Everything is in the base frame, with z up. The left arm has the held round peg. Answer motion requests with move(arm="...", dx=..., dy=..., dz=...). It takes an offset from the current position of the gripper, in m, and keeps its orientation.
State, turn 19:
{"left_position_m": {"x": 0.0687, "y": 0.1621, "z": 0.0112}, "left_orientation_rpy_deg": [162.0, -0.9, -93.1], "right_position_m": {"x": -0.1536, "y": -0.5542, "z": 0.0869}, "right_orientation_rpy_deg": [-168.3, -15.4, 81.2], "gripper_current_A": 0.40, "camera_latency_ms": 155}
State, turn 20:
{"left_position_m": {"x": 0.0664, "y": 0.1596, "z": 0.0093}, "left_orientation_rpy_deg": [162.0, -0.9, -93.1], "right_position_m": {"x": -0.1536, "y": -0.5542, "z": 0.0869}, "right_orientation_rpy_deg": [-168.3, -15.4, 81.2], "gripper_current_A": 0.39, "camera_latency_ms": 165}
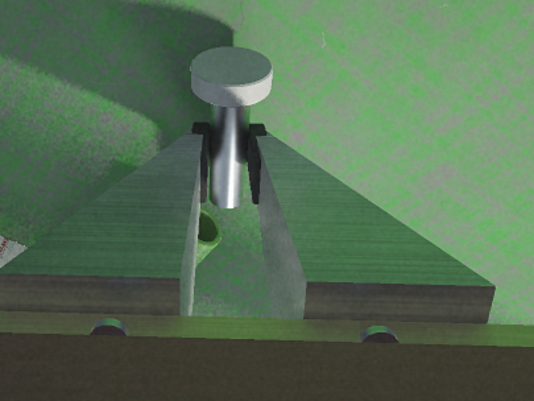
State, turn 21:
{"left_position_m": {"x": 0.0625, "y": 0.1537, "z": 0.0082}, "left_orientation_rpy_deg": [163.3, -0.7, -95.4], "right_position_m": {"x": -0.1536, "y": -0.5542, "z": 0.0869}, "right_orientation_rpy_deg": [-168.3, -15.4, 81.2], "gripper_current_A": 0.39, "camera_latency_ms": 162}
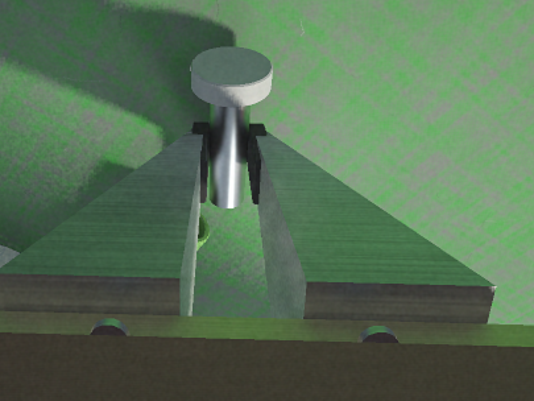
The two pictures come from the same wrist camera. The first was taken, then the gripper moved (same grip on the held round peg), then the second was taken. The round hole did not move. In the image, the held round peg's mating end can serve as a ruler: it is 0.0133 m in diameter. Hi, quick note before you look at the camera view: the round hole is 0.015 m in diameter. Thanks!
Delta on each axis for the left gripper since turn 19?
{"x": -0.0062, "y": -0.0084, "z": -0.0030}
